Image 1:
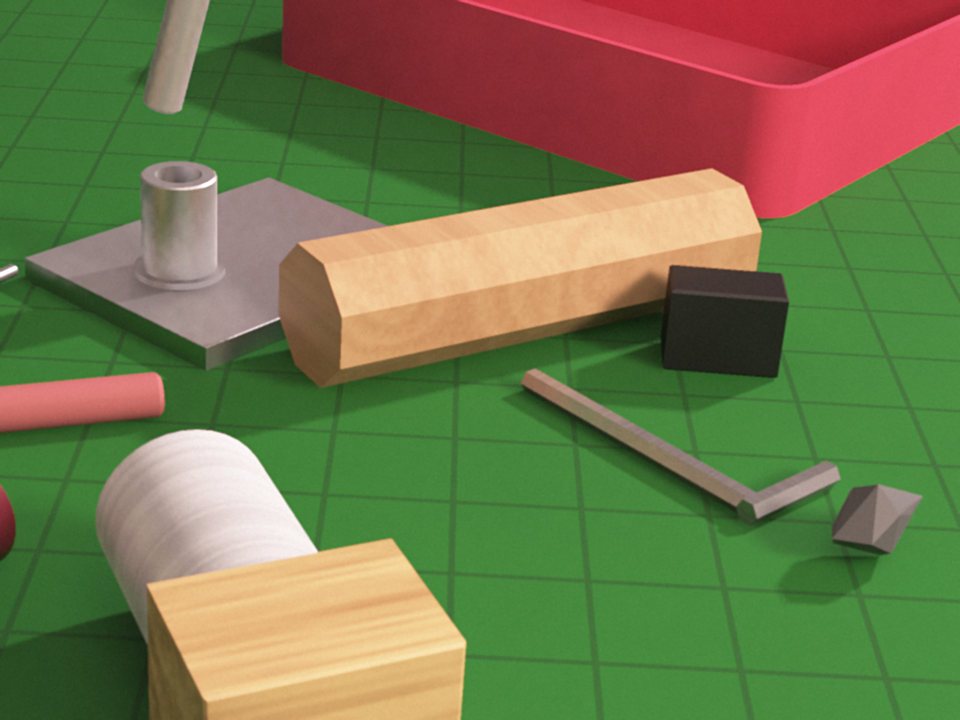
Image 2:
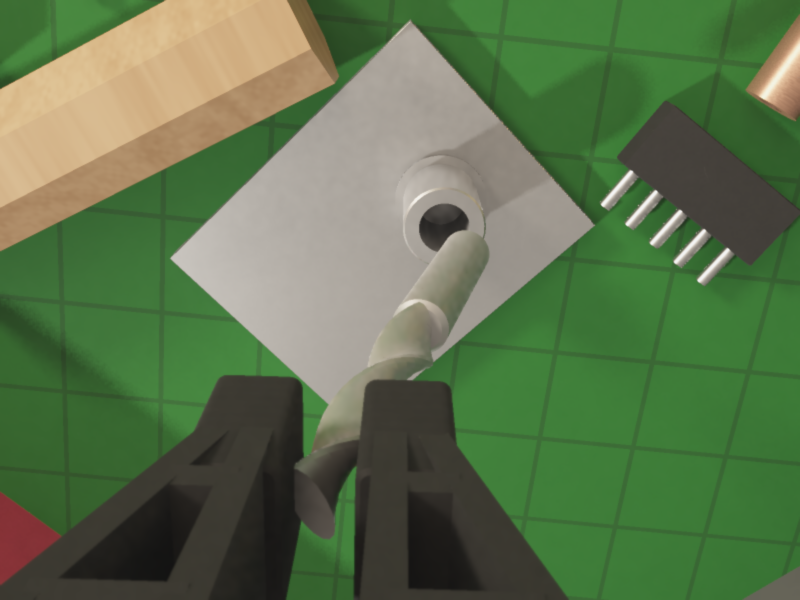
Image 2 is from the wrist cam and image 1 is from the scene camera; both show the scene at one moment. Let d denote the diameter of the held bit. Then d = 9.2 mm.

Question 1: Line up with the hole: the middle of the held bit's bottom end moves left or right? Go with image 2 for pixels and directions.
Left

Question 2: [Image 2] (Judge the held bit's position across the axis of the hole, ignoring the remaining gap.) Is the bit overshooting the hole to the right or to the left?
right

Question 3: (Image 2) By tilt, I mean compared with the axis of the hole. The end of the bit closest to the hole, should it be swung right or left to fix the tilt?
It should be swung left.

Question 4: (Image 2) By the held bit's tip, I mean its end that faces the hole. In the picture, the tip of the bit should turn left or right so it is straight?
left
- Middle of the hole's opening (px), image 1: [178, 174]
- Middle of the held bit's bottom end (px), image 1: [161, 107]
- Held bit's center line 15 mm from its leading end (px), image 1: [176, 46]
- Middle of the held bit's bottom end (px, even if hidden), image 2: [467, 251]
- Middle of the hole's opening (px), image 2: [444, 228]
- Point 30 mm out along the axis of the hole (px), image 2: [450, 274]
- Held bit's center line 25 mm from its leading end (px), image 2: [440, 295]
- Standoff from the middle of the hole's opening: 16.6 mm
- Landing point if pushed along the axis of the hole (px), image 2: [462, 228]
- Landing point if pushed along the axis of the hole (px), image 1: [162, 174]

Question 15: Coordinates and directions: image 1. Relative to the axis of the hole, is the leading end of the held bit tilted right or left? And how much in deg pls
14° left

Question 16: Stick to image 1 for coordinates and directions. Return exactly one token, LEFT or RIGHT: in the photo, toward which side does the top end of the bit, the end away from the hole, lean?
RIGHT
